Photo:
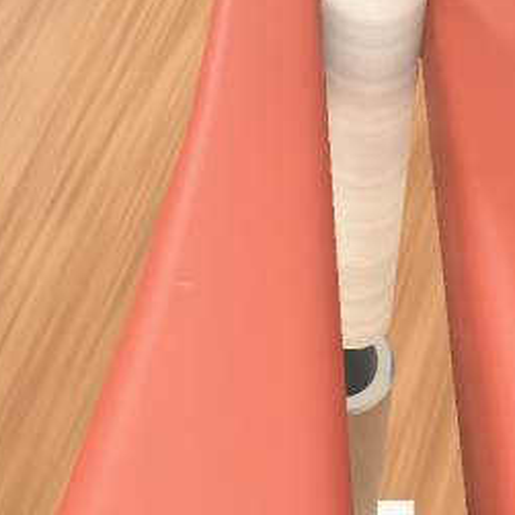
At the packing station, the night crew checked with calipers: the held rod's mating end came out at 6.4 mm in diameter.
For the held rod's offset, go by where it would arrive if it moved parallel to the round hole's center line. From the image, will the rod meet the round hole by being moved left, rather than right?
Yes

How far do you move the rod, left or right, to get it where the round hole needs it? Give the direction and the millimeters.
0.9 mm left

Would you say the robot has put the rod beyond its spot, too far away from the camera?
No

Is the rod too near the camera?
Yes

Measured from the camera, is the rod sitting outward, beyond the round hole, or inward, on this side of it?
Inward
